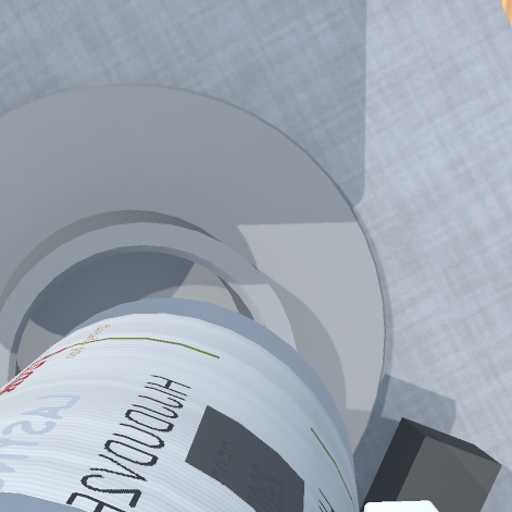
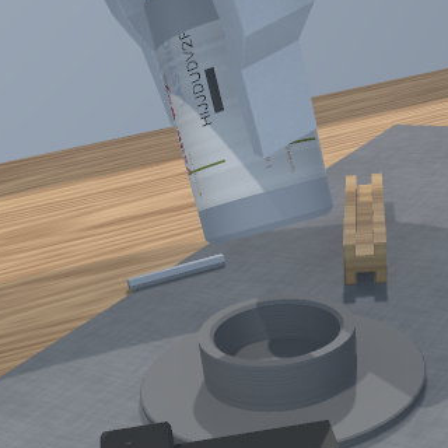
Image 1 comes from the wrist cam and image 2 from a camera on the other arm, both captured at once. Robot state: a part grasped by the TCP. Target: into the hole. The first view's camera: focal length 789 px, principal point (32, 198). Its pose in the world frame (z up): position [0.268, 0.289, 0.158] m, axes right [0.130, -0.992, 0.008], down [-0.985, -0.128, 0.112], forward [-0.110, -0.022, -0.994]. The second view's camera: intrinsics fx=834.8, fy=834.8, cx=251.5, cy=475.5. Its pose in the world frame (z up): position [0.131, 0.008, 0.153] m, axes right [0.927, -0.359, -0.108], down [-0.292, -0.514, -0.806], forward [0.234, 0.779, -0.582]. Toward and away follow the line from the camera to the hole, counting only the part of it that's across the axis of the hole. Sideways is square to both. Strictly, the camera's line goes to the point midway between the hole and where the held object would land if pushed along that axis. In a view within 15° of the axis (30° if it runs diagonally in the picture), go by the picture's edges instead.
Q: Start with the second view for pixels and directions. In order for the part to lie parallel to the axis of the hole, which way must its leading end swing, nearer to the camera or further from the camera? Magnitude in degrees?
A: 19° further
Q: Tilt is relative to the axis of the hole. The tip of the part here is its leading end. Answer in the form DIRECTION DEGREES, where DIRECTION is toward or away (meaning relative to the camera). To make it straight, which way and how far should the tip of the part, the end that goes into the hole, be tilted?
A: away 19
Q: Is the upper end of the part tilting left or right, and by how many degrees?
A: Left, 8 degrees
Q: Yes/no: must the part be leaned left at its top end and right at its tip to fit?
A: no
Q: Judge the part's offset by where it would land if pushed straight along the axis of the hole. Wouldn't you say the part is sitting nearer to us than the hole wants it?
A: No
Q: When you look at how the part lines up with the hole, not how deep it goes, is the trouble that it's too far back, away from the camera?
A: Yes
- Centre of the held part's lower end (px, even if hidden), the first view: (179, 454)
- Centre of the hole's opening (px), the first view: (142, 377)
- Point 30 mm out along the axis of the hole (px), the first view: (172, 449)
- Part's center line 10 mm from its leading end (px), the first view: (165, 486)
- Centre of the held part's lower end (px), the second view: (270, 229)
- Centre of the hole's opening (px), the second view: (276, 327)
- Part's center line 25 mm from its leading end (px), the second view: (251, 150)
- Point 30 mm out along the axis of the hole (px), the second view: (267, 245)
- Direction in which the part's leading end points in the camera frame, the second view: [0.25, 0.93, 0.28]
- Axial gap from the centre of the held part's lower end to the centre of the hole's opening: 35.2 mm
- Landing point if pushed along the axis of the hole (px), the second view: (279, 326)
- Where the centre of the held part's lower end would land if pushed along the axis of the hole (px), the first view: (141, 369)
